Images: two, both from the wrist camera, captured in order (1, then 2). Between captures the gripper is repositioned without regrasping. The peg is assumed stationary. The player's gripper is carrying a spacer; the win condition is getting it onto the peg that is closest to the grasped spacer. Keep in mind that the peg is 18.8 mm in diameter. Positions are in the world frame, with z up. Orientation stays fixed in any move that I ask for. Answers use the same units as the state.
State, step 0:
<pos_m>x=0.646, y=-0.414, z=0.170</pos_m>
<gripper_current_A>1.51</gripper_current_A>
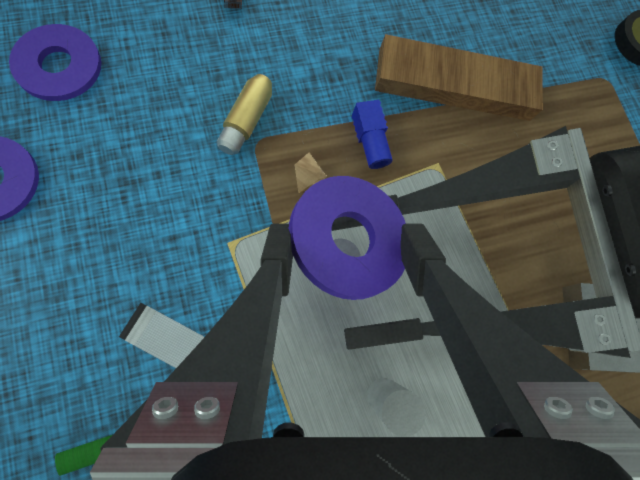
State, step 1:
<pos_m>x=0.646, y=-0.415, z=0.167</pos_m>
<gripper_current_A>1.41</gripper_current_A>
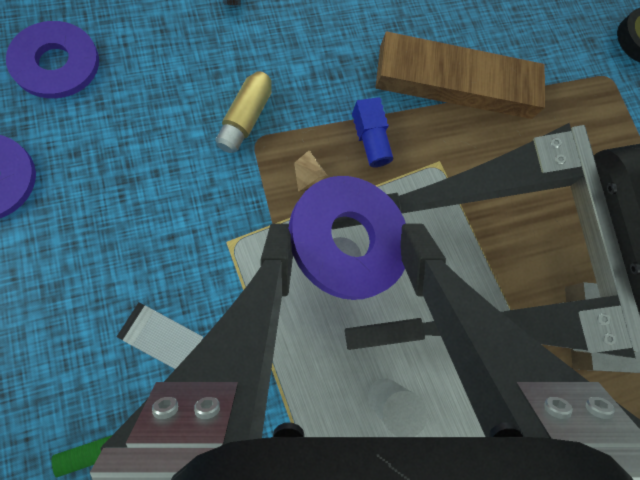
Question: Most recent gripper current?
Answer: 1.41 A
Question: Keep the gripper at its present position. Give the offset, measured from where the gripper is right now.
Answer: x=0.000, y=0.000, z=0.000
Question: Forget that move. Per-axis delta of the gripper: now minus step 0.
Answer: x=0.000, y=-0.001, z=-0.003
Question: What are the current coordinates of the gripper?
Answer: x=0.646, y=-0.415, z=0.167
